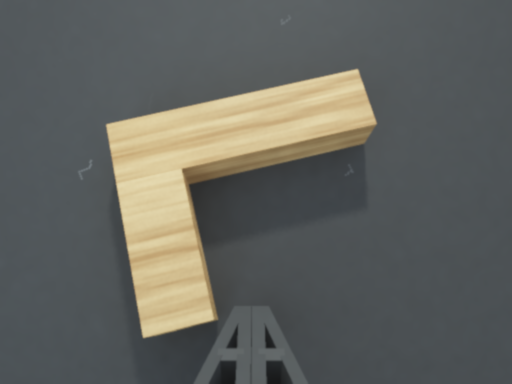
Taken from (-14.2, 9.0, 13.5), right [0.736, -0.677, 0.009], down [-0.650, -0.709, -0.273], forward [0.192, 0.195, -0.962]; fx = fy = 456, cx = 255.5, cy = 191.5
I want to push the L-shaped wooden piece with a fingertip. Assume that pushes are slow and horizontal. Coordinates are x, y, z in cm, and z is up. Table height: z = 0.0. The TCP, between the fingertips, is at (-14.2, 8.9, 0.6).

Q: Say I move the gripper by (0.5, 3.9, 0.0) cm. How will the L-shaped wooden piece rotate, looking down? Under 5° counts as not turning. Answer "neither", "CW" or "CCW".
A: CW

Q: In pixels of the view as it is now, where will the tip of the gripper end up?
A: (173, 211)

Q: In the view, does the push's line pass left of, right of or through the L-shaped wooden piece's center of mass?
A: Left of it
